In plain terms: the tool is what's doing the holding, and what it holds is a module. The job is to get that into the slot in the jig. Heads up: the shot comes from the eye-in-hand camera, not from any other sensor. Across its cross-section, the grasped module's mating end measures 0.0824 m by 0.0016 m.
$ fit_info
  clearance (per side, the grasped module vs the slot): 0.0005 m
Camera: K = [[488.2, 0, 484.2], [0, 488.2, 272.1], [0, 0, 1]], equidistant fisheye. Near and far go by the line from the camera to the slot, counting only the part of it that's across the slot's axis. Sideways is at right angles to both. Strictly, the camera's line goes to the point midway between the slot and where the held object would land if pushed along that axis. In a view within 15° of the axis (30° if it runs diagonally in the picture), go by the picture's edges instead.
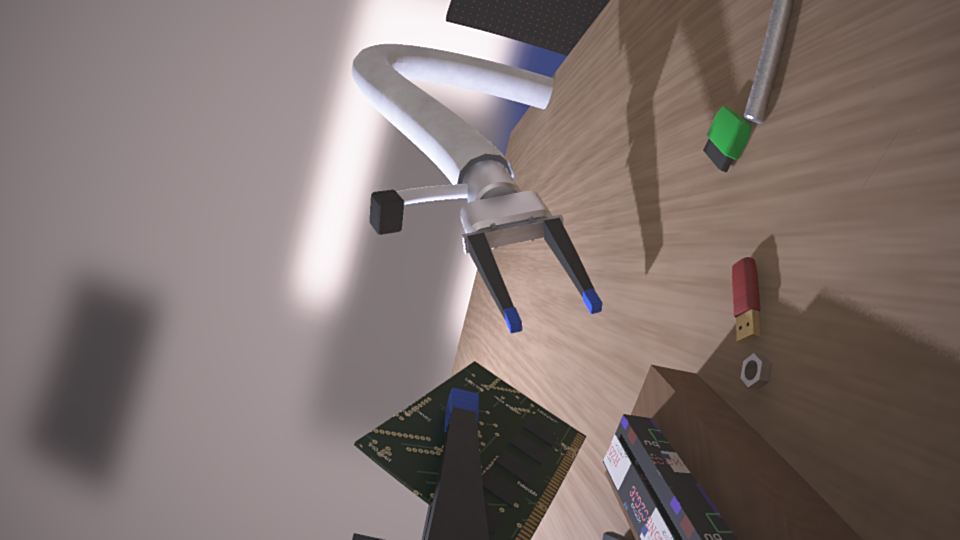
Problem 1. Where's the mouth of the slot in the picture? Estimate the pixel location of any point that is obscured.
(651, 491)
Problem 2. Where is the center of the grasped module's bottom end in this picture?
(558, 489)
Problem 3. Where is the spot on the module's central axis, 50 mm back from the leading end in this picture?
(441, 407)
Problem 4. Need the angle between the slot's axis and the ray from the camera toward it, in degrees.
59°
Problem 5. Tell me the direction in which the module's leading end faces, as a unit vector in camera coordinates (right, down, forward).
[0.81, 0.52, -0.28]
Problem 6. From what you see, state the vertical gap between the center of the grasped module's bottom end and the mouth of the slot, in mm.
43.4 mm
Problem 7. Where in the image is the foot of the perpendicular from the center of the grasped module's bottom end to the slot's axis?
(549, 481)
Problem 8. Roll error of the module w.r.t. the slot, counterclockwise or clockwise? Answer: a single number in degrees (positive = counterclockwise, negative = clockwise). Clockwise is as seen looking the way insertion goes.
-5
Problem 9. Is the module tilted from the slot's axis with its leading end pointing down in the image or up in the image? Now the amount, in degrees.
down, 26°
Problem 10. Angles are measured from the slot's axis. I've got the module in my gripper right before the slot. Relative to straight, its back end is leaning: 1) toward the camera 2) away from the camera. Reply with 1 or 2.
2
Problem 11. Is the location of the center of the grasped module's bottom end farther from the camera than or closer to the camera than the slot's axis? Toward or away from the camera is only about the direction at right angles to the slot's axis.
closer
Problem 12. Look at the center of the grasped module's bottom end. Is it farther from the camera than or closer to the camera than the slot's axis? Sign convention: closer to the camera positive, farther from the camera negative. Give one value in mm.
10.9
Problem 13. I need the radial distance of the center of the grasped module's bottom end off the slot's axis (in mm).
11.1 mm
